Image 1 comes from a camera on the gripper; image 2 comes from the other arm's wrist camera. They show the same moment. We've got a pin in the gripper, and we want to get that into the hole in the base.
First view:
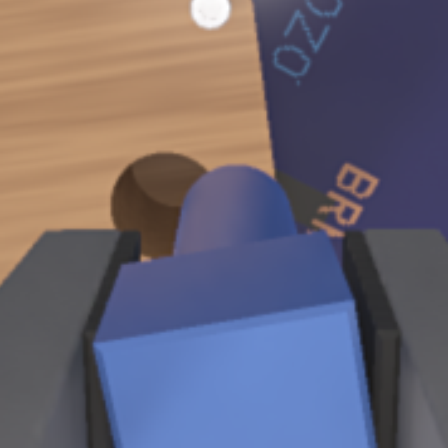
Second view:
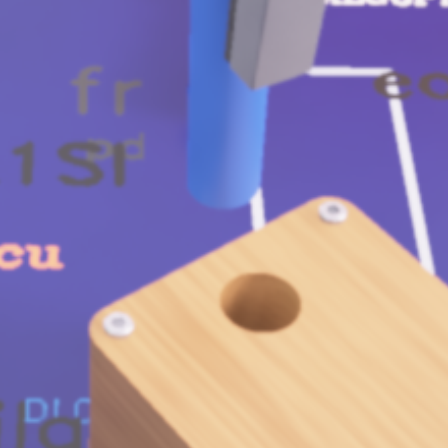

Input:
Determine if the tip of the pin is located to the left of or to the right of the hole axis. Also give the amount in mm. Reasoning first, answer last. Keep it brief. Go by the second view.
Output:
Leading end at (223, 185), hole at (260, 302)
Gap along the axis ≈ 23.1 mm
Pushed straight in, it lands at (213, 276)
Its miss has a component of 50.2 px to the left
Scale that way ≈ 5.27 px/mm
Offset = 50.2 / 5.27 = 9.5 mm
Final answer: 9.5 mm left

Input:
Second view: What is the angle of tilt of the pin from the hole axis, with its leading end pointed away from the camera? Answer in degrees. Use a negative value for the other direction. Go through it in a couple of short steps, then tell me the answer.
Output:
If it were straight, the pin would be seen about 48° from end-on
It's seen about 47° from end-on
Its tail end leans 48 - 47 = 1° nearer to the camera, so its leading end points further from the camera
Final answer: 1

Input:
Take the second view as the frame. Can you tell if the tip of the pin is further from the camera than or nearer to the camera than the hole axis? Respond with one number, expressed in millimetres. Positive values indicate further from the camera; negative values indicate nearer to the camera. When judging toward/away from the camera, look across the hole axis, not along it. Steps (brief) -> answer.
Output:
The second view: leading end at (223, 185), hole at (260, 302)
The first view: leading end at (236, 217), hole at (166, 207)
Let g be the gap along the axis, d the offset away from the second view's camera, and s the offset to the right in the second view
s ≈ -9.5 mm
In the second view it looks 19.3 mm out along the axis: 0.68 g + 0.73 d + 0.02 s = 19.3
In the first view it looks 8.2 mm across the axis (right is positive): 0.93 d - 0.36 s = 8.2
Solving: g = 23.1 mm, d = 5.1 mm
Final answer: 5.1

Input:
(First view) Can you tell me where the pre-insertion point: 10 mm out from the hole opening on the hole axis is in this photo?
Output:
(161, 226)

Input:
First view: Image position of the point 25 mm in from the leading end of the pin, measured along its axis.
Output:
(238, 271)

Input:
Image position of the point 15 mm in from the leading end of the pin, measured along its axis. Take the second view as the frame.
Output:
(226, 119)

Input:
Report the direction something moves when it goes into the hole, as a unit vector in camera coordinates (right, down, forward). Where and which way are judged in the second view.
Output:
[-0.03, 0.59, 0.81]

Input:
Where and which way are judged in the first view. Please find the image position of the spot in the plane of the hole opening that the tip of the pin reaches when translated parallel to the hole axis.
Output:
(237, 175)
